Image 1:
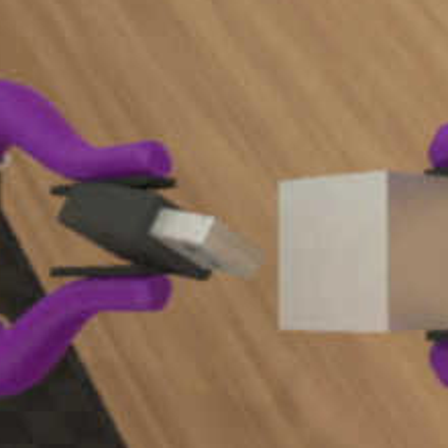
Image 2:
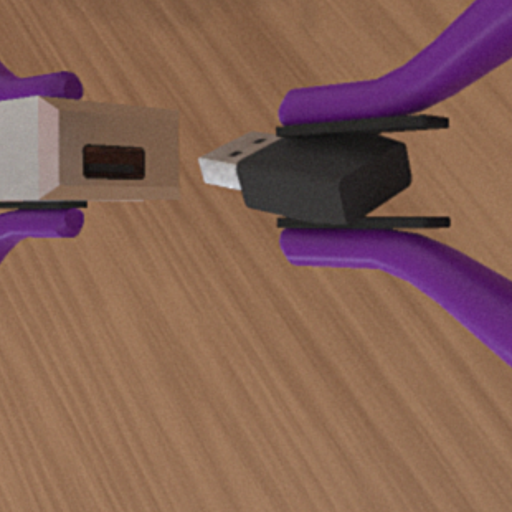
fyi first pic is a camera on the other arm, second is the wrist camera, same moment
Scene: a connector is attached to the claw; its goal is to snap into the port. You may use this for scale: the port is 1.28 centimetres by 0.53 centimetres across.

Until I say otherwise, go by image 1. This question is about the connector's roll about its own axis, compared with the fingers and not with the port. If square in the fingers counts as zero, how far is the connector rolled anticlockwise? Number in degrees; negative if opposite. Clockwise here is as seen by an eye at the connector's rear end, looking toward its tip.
25
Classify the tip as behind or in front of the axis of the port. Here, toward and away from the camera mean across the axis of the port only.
Behind
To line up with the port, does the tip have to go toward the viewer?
Yes
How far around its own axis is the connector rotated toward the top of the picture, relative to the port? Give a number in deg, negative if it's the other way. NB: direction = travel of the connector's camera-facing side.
25
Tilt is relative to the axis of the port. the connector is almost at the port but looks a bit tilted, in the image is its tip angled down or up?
its tip is angled down.
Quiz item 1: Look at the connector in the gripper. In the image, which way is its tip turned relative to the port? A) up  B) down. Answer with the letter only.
B
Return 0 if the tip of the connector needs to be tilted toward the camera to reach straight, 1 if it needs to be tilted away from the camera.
0
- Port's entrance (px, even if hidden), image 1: (351, 241)
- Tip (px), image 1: (234, 248)
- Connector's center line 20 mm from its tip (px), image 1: (150, 232)
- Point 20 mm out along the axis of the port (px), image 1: (255, 246)
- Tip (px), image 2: (228, 156)
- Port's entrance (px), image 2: (114, 162)
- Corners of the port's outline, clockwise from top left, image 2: (84, 146), (143, 149), (143, 177), (84, 176)
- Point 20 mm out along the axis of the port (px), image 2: (187, 158)
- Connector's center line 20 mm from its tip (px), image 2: (312, 171)
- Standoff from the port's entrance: 27.6 mm
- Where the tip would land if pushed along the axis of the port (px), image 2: (124, 162)
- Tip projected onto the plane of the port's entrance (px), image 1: (363, 242)
